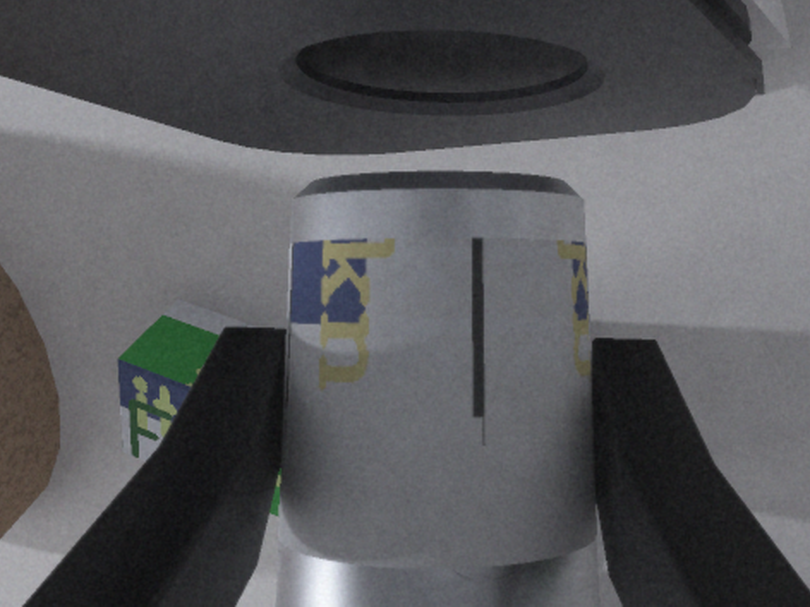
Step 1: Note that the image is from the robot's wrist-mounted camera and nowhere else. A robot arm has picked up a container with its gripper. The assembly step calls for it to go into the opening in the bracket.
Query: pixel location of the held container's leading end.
[438, 184]
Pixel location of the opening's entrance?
[441, 78]
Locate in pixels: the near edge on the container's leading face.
[438, 170]
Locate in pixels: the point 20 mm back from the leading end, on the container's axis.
[438, 368]
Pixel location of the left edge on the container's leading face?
[311, 184]
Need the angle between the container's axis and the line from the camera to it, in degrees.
85
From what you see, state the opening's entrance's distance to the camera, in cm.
13.3 cm
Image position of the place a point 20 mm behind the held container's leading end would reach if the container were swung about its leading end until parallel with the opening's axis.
[434, 369]
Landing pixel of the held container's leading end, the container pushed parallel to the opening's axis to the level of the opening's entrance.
[440, 77]
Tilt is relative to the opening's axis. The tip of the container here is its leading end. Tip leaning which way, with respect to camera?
Toward the camera.
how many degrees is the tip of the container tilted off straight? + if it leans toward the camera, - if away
+4°
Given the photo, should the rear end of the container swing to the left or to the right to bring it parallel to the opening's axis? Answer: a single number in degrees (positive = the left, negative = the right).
1
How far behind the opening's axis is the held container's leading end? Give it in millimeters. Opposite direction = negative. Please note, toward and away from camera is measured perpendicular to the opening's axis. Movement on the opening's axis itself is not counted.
-0.5
